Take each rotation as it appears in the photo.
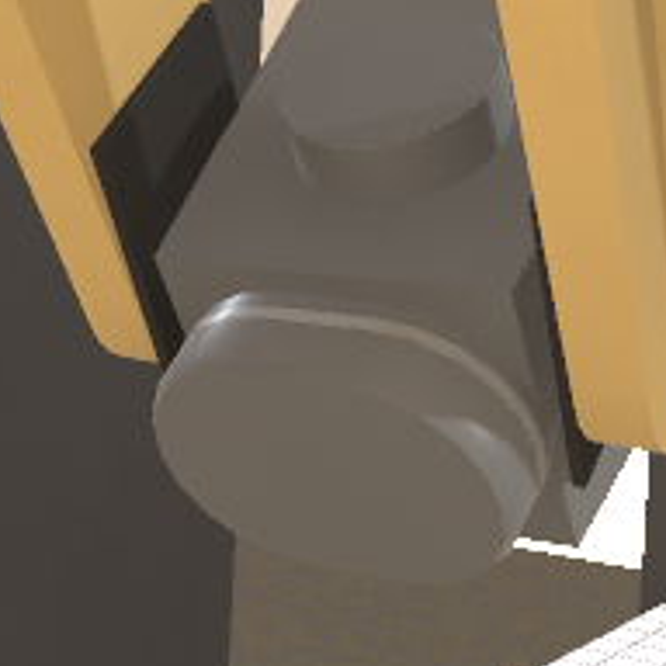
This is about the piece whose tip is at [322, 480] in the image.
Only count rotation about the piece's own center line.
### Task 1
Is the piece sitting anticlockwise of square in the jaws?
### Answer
Yes

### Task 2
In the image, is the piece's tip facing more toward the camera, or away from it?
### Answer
Toward
